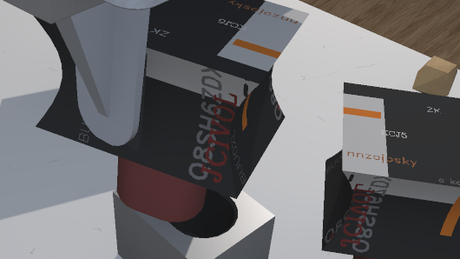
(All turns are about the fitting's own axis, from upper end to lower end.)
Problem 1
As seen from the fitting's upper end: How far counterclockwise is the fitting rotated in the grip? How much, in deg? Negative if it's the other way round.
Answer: 13

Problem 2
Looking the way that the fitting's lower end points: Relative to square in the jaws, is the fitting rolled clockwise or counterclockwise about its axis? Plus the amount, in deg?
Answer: Counterclockwise, 13 deg

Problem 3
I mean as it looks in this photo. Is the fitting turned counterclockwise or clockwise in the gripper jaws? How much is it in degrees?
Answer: Counterclockwise, 13 deg

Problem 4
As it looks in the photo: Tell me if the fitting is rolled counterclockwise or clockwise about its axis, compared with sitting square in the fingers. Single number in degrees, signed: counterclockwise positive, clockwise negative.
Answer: 13
